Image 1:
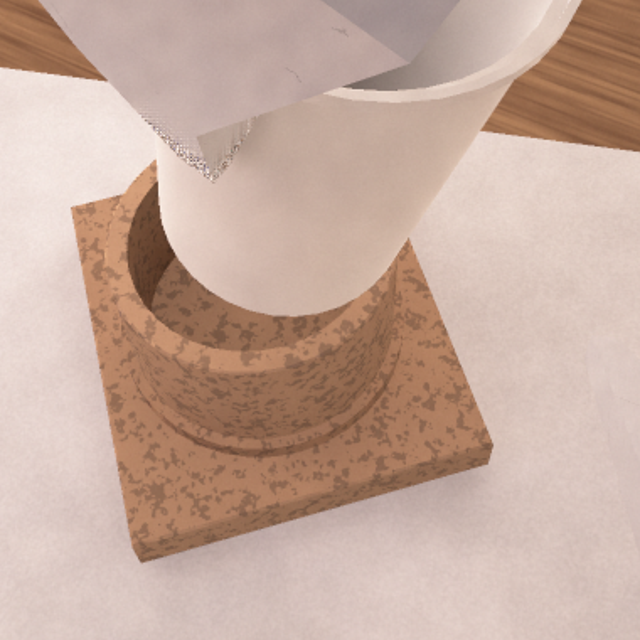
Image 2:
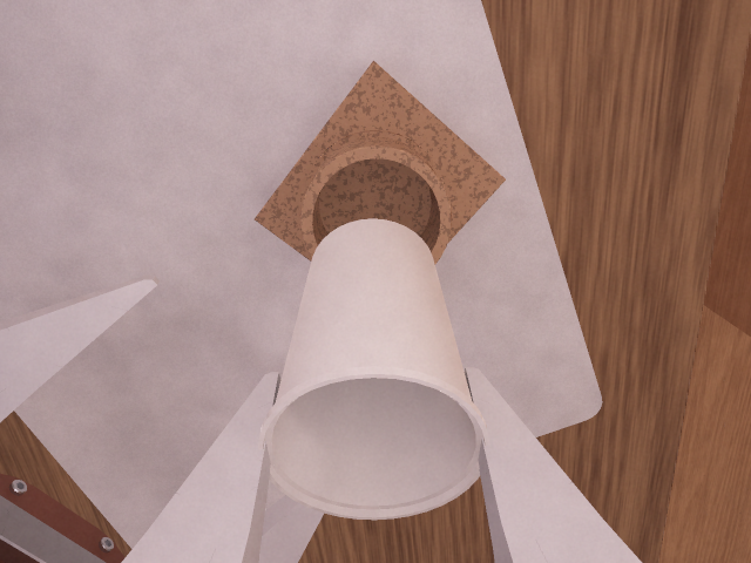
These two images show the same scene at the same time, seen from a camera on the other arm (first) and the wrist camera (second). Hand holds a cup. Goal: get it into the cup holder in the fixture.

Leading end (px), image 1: (283, 198)
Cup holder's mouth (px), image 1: (250, 238)
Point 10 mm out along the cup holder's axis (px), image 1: (245, 207)
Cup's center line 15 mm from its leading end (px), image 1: (296, 153)
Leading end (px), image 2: (372, 274)
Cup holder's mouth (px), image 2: (376, 223)
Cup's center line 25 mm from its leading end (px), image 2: (373, 324)
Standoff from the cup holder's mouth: 22.8 mm
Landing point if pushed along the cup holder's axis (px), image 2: (371, 251)
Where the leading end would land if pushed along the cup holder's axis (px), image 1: (290, 271)
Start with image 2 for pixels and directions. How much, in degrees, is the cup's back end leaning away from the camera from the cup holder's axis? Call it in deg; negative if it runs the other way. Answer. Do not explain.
13
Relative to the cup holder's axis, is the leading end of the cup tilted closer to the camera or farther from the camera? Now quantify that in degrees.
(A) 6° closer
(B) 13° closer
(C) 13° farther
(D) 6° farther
B
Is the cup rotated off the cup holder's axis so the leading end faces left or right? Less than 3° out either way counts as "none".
none
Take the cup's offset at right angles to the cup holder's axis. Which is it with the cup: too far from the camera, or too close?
Too far from the camera, 10.0 mm.
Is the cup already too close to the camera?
No
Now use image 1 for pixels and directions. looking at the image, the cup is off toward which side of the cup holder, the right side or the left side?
the right side
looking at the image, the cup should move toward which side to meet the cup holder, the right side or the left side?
the left side
